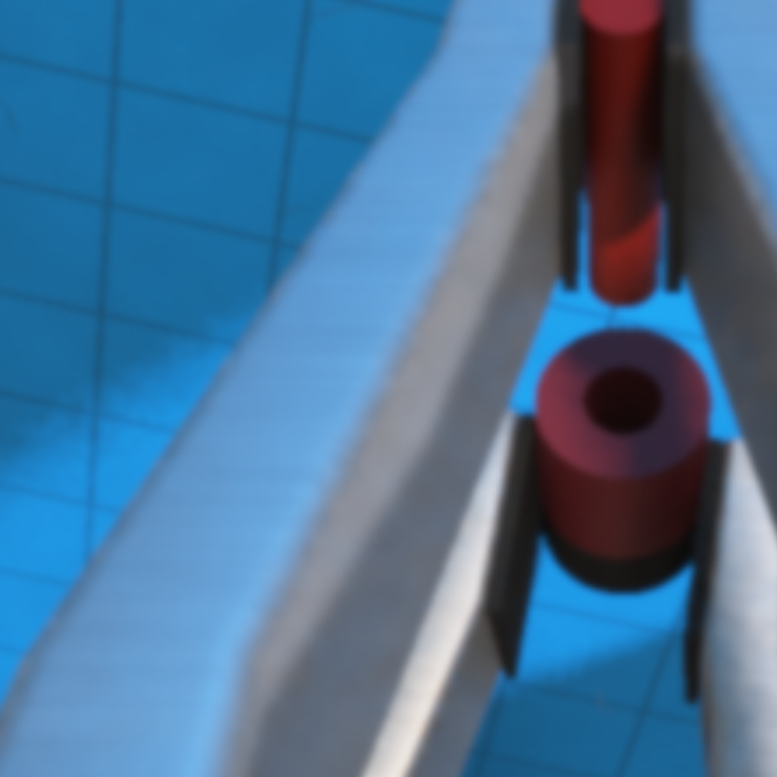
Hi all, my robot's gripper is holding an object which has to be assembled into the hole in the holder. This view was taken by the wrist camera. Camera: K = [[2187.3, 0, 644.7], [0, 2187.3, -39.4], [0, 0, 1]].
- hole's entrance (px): (623,400)
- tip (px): (623,278)
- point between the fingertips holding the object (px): (623,36)
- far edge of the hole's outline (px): (623,366)
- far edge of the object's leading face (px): (623,248)
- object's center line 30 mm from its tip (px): (623,58)
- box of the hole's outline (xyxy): [583, 366, 663, 435]
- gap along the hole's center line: 22.3 mm
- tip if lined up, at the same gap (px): (622,264)
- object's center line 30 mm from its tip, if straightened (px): (623,58)
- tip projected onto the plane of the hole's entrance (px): (624,413)

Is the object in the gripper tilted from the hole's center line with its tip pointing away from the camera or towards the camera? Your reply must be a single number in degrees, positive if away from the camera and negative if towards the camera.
0

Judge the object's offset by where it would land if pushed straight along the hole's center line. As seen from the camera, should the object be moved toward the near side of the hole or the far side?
far

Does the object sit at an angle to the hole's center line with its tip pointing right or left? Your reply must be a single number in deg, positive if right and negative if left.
0
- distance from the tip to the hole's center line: 1.5 mm
